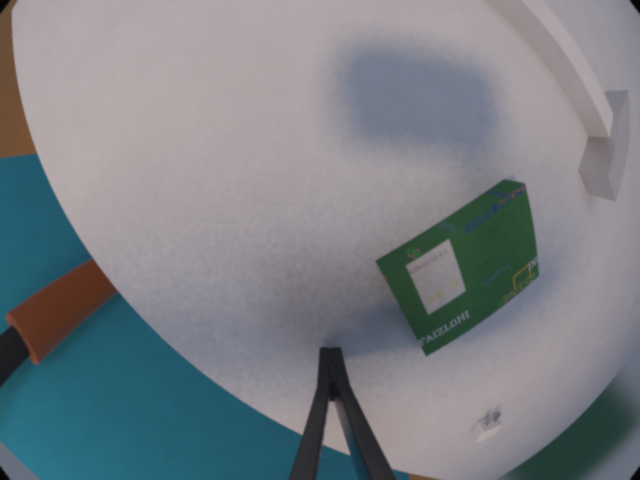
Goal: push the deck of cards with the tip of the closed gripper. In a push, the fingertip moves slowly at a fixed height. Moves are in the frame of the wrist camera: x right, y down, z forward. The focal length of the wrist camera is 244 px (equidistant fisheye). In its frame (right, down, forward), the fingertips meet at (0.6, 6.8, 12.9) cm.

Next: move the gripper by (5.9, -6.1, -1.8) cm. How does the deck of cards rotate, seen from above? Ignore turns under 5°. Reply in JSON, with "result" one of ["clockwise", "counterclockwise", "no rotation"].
{"result": "clockwise"}
